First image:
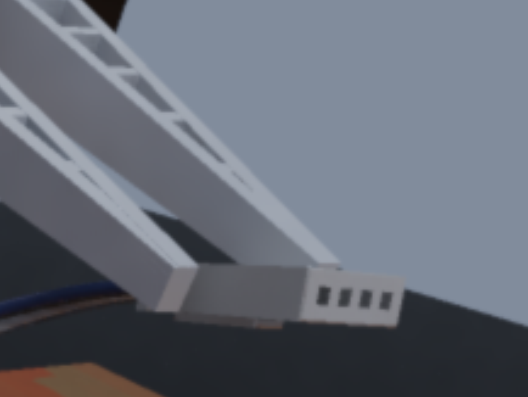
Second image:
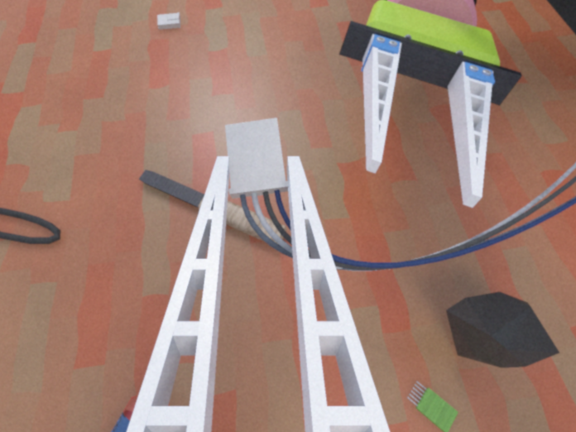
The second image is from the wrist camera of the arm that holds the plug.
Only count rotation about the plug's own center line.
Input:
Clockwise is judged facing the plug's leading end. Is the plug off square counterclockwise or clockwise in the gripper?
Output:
clockwise
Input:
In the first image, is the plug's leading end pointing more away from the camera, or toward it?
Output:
toward
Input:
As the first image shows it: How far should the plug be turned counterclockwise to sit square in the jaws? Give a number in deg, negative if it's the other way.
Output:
+5
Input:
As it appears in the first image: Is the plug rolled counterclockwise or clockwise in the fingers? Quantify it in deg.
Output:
clockwise, 5°
